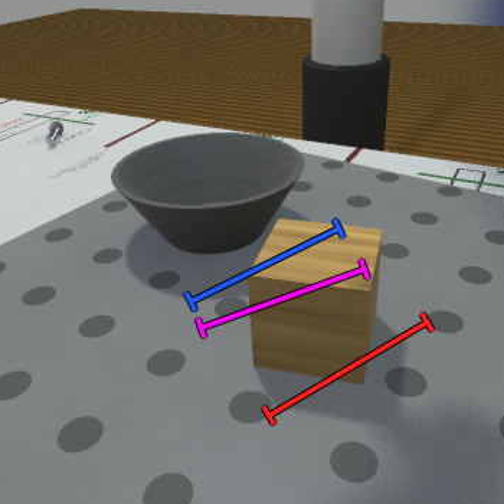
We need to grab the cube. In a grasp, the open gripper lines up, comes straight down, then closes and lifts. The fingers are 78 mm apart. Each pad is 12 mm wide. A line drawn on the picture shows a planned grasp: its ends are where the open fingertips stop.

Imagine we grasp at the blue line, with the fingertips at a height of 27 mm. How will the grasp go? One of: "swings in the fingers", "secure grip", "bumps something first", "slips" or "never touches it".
slips
